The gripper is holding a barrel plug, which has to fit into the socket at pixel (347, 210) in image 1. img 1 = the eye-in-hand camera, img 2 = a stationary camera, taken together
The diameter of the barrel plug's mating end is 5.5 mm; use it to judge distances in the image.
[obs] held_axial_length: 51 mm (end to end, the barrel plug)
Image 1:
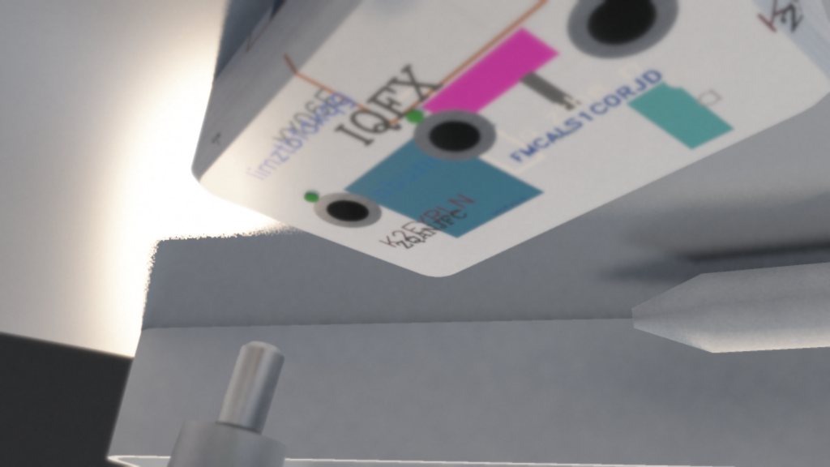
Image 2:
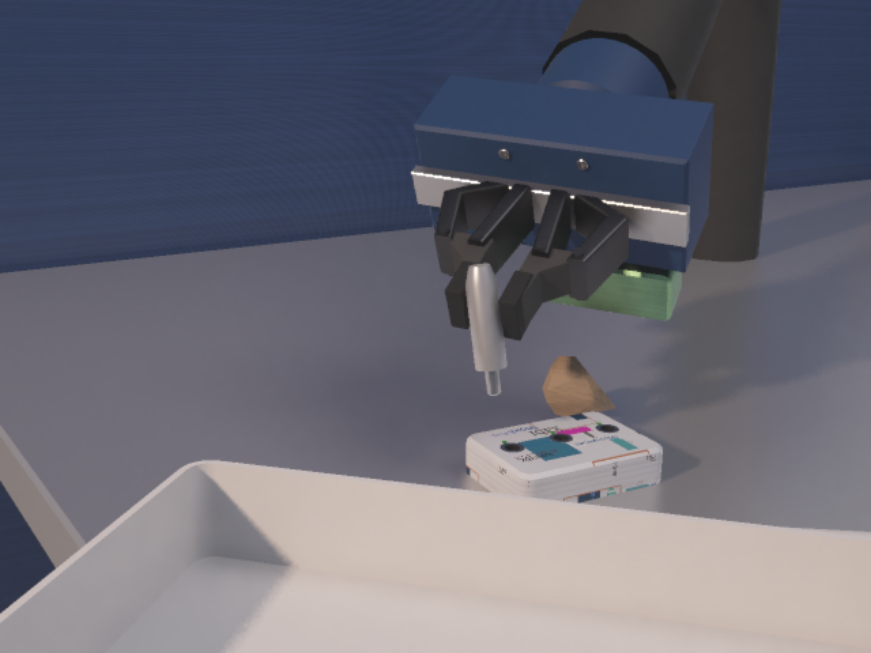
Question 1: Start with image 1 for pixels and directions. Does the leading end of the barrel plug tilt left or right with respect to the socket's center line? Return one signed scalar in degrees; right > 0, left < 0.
+9

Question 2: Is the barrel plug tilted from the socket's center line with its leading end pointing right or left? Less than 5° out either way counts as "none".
right
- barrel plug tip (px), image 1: [265, 347]
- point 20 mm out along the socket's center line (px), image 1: [332, 347]
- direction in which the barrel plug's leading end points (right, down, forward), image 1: [0.20, -0.86, 0.47]
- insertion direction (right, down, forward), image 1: [0.04, -0.88, 0.48]
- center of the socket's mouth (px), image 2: [512, 447]
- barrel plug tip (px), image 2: [494, 394]
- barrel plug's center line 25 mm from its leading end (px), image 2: [487, 332]
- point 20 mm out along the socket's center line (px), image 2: [514, 399]
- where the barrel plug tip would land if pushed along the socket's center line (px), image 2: [493, 443]
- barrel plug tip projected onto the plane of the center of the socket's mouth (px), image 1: [288, 206]

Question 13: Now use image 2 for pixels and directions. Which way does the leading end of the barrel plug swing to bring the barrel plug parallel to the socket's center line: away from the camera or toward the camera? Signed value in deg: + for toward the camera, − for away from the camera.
-3

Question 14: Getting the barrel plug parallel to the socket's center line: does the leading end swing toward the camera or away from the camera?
away

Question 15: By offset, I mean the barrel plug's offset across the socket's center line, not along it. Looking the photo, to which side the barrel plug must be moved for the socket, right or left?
Right
